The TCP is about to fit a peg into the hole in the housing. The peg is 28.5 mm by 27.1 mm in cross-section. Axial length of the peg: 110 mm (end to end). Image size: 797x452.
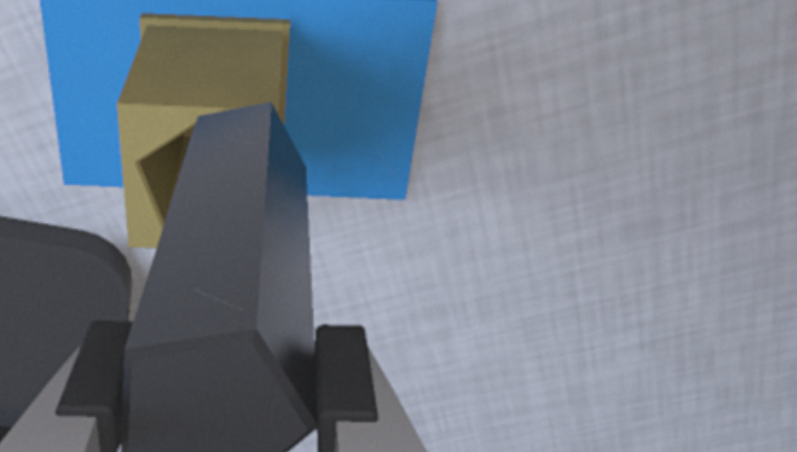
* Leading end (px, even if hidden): (244, 157)
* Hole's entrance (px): (198, 183)
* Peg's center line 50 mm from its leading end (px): (233, 240)
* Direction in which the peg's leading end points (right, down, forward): [0.04, -0.54, 0.84]
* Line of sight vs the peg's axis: 18 deg
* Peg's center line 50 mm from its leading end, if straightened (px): (232, 274)
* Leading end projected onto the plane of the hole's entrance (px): (246, 140)
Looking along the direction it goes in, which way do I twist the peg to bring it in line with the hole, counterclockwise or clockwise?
Twist it 23° counterclockwise.
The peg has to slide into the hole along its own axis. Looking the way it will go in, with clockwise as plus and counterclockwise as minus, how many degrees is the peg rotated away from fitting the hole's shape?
+23°
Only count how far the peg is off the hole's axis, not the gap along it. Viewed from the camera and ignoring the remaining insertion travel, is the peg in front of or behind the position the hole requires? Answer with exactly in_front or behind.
in_front
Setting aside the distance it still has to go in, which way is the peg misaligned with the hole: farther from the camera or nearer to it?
Nearer
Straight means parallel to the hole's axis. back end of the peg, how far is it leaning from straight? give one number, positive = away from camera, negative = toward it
-9°
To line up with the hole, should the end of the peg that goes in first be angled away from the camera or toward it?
toward
